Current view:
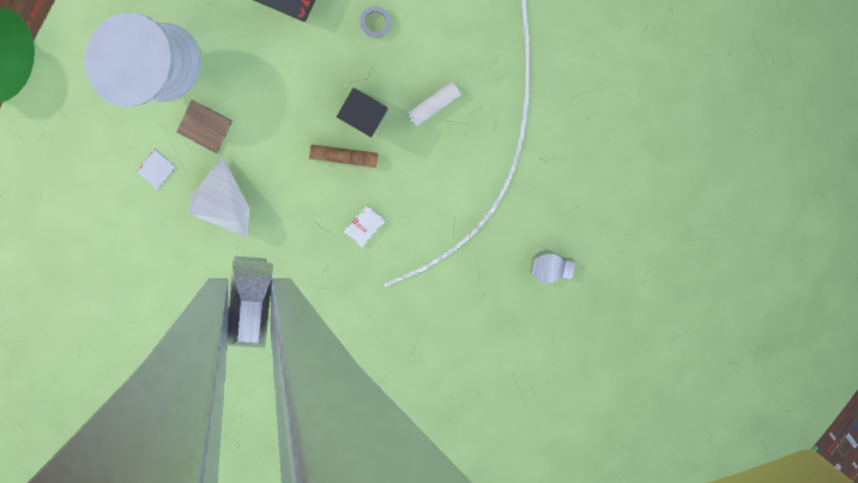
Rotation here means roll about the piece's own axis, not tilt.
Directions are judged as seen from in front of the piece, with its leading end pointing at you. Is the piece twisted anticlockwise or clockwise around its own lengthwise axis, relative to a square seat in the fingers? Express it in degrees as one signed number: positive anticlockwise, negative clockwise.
5
